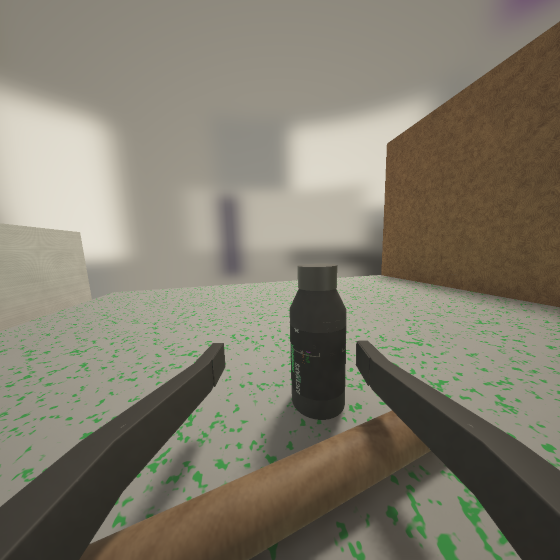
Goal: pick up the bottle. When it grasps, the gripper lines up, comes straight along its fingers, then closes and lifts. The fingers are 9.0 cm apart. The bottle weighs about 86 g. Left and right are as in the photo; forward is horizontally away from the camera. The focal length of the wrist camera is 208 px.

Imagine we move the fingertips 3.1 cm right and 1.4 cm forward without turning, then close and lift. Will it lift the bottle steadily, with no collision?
Yes

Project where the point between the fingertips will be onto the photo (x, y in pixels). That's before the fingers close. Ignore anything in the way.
(329, 344)
